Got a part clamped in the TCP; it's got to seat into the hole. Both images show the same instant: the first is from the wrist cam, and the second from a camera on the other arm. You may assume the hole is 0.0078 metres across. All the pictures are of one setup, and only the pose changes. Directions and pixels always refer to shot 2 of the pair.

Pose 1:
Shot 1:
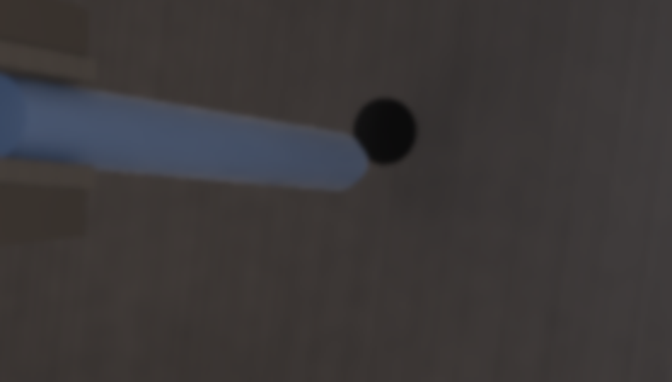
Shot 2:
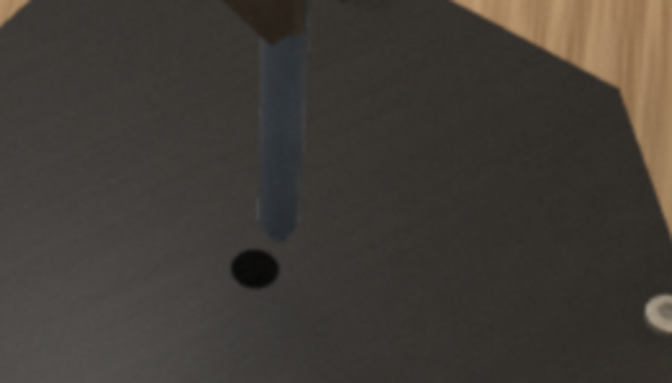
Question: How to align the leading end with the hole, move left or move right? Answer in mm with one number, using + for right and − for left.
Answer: -3
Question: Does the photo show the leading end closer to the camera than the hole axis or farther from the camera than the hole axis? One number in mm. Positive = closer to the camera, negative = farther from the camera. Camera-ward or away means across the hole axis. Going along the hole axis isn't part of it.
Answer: -2
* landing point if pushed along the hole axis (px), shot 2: x=276, y=261
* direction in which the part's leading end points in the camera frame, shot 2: [0.05, 0.53, 0.85]

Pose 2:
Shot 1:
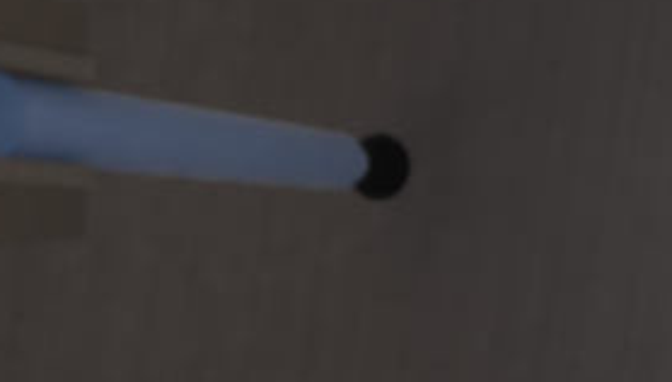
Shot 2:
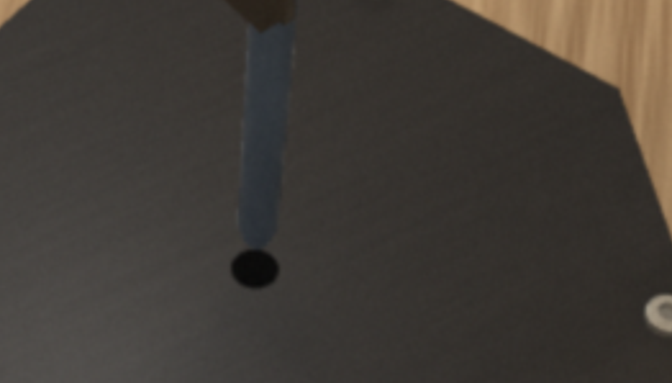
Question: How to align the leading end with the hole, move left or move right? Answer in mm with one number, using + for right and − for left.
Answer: 0
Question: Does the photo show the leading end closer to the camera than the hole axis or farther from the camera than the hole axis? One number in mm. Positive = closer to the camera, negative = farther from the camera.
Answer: 0
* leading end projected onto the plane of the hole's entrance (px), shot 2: x=254, y=268
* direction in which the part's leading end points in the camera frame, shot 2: [0.02, 0.57, 0.82]

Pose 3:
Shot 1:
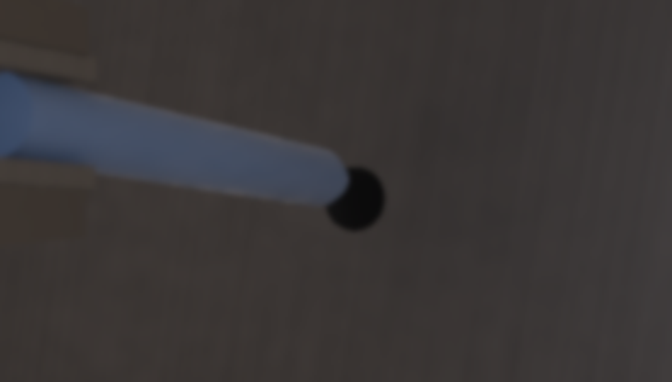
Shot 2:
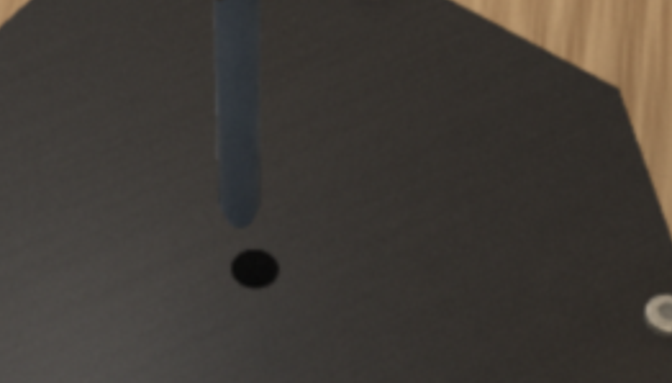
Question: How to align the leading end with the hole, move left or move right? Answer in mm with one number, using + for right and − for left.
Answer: +3
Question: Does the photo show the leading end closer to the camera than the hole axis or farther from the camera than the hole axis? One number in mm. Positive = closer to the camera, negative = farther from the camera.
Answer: -1
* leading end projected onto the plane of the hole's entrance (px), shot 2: x=237, y=264
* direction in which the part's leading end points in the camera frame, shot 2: [0.06, 0.58, 0.81]

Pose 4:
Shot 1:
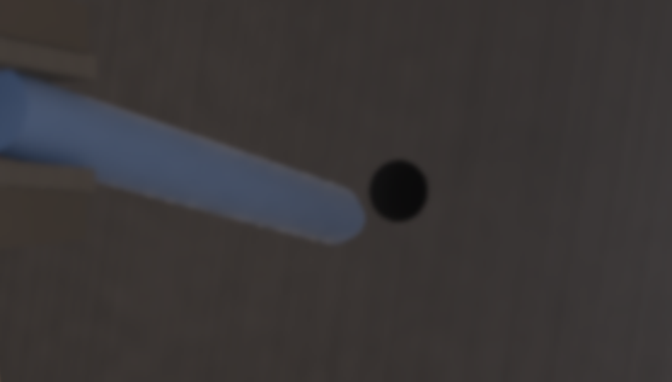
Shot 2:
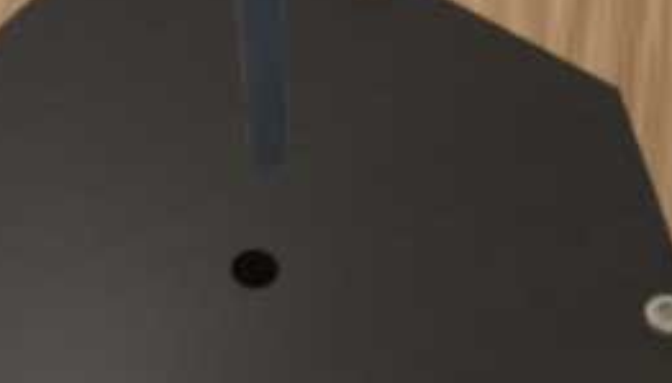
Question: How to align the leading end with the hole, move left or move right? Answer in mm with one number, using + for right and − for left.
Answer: -1
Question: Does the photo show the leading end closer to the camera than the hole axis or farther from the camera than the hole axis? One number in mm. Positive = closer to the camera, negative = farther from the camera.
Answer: -5
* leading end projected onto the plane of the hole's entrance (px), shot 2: x=262, y=244
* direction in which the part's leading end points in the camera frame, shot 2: [0.10, 0.52, 0.85]

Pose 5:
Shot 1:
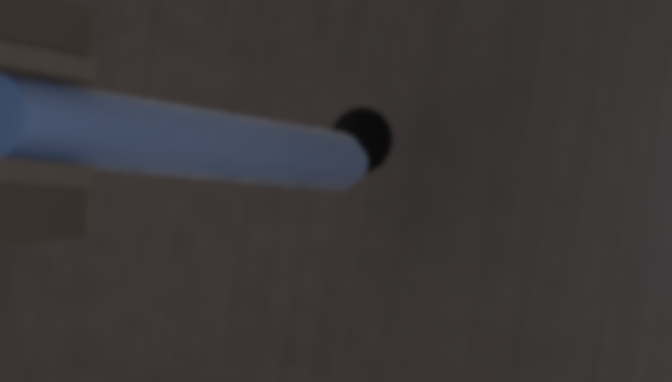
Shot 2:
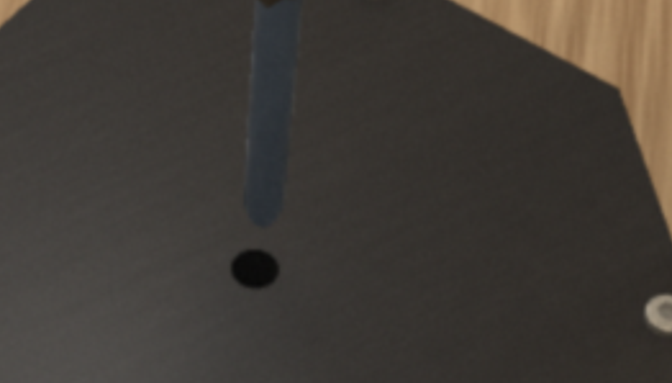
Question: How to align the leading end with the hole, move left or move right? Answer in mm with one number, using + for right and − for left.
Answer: -1
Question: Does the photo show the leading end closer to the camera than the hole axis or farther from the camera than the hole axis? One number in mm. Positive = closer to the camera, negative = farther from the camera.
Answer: -4
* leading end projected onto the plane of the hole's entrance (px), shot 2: x=260, y=249
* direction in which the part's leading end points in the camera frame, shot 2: [0.02, 0.57, 0.82]

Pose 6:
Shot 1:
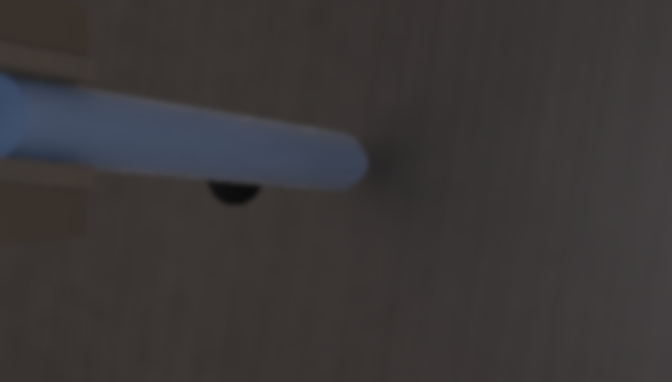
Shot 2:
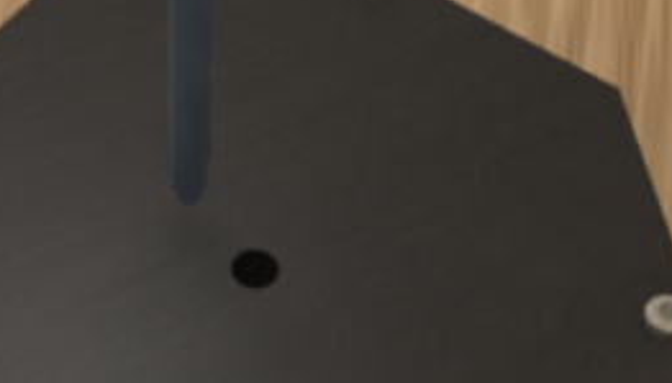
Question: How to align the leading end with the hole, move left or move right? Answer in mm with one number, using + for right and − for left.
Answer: +11
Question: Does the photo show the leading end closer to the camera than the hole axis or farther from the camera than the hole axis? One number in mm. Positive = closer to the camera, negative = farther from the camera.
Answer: -12
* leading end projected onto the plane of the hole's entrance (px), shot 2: x=188, y=207
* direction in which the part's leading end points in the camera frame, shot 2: [0.02, 0.57, 0.82]
